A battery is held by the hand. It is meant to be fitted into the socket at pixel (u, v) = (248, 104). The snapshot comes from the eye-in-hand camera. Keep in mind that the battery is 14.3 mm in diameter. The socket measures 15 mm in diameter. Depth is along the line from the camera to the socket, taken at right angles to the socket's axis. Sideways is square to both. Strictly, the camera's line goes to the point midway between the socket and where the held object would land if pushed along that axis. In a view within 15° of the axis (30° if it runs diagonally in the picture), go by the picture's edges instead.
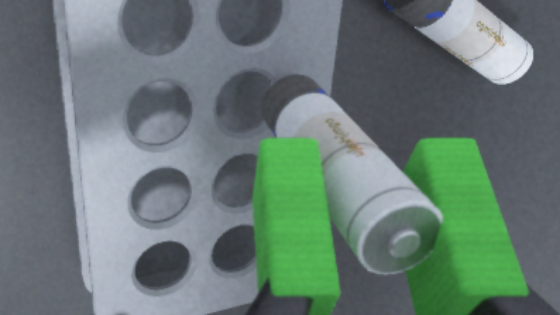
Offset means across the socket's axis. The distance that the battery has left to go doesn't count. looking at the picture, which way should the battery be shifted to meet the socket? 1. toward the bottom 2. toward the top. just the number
1

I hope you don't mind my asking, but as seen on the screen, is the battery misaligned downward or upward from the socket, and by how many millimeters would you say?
Upward, 6.2 mm

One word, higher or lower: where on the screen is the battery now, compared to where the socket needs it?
higher

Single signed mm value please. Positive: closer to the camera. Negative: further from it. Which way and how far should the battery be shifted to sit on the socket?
6.0

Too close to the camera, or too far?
Too far.

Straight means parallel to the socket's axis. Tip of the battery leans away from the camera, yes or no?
Yes

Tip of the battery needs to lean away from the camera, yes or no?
No

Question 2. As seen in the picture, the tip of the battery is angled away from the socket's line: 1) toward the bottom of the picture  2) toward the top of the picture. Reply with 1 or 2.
2
